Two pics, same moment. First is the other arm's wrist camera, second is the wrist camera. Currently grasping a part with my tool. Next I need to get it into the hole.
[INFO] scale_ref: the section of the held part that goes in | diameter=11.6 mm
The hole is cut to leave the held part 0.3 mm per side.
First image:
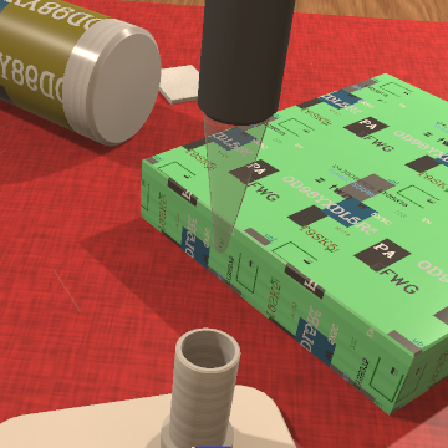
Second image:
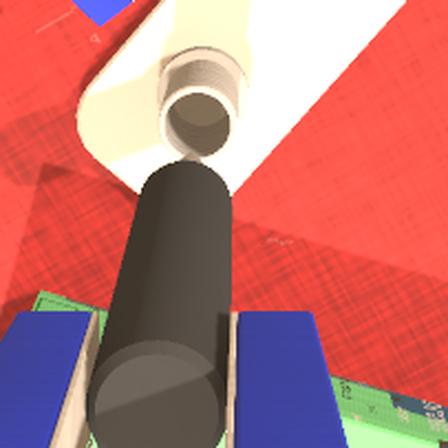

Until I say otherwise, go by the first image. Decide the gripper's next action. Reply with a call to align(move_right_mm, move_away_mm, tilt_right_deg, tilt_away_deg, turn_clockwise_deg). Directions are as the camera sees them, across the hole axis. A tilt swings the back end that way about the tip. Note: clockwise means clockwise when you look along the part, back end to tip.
align(0.1, 0.1, 0, 0, 0)
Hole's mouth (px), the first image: [208, 348]
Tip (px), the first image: [220, 248]
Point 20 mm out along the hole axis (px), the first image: [217, 279]
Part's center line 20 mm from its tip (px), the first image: [231, 156]
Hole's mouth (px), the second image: [197, 125]
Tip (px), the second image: [191, 159]
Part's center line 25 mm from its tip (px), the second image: [186, 197]
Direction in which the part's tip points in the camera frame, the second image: [-0.01, -0.23, 0.97]
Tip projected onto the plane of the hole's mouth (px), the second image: [197, 124]
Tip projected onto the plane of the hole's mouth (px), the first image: [207, 349]
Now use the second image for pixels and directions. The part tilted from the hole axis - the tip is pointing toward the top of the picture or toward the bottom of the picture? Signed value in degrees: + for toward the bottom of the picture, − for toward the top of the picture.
0
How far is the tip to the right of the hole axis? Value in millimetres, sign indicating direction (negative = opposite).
0
